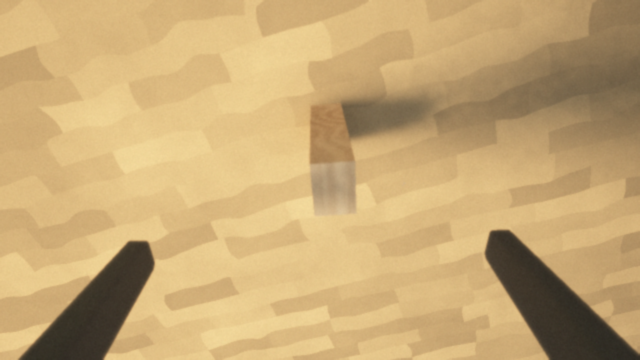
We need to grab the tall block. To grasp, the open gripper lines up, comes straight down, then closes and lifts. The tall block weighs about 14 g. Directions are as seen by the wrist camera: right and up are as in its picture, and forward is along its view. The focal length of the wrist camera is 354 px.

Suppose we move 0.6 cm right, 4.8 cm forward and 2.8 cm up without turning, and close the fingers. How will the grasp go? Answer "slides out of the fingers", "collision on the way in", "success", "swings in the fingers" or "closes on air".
success
